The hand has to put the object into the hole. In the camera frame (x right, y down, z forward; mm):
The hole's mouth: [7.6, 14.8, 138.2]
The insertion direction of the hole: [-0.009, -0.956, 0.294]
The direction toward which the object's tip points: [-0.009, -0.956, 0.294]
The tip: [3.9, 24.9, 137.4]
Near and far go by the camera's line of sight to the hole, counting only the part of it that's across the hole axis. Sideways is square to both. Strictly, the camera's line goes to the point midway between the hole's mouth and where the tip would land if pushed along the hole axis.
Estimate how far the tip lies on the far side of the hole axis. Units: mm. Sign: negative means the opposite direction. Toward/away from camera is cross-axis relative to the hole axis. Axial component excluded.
+2.1
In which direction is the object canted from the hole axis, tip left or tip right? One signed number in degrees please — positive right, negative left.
0
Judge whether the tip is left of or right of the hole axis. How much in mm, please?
Left, 3.9 mm
